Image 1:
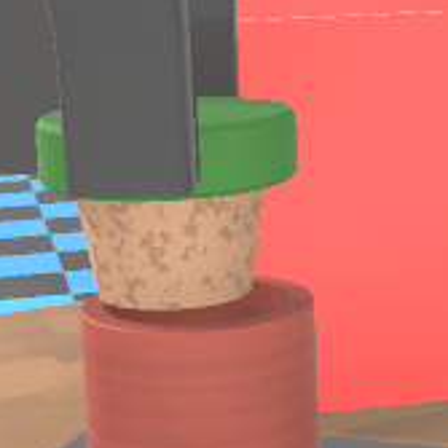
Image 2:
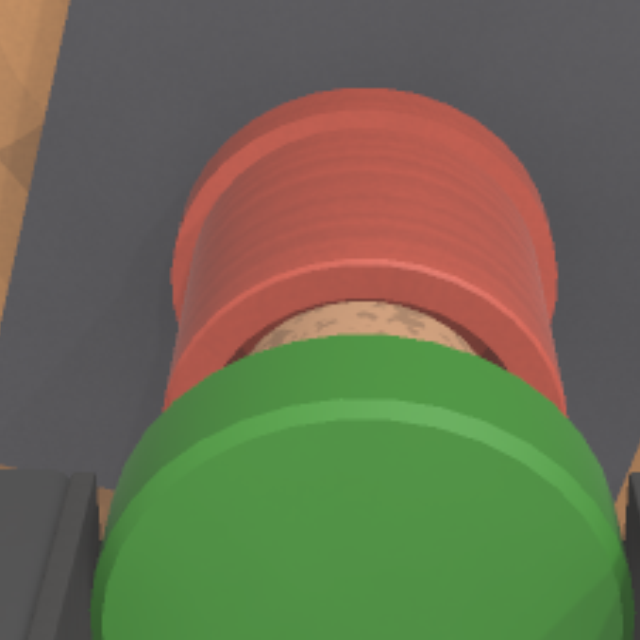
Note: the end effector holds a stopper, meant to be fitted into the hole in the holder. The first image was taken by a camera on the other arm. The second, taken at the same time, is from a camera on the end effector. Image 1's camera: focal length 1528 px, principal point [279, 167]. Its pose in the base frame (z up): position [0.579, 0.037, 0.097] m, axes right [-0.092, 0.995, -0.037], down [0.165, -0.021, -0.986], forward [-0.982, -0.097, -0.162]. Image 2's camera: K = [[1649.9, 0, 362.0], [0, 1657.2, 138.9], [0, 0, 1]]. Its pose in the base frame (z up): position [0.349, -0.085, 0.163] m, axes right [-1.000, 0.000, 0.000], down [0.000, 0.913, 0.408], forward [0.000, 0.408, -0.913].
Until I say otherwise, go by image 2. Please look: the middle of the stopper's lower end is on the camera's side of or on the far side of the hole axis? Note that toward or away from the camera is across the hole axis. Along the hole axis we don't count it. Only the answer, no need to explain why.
camera's side
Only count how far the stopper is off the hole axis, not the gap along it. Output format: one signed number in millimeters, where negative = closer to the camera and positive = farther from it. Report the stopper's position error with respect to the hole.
-3.4
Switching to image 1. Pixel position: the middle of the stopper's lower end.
[175, 290]
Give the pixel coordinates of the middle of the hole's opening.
[197, 300]
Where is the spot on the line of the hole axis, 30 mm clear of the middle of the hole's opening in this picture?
[188, 110]
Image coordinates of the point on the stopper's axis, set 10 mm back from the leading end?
[172, 227]
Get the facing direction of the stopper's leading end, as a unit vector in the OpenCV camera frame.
[0.04, 0.99, 0.16]
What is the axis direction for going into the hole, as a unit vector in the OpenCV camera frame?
[0.04, 0.99, 0.16]
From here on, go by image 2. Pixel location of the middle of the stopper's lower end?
[362, 420]
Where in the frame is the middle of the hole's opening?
[364, 441]
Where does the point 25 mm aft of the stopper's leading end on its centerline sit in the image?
[362, 610]
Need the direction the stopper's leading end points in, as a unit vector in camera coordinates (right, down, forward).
[0.00, -0.41, 0.91]
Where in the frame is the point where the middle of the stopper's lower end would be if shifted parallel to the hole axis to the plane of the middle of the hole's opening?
[362, 409]
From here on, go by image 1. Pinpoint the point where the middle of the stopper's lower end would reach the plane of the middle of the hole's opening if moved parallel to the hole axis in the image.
[175, 301]
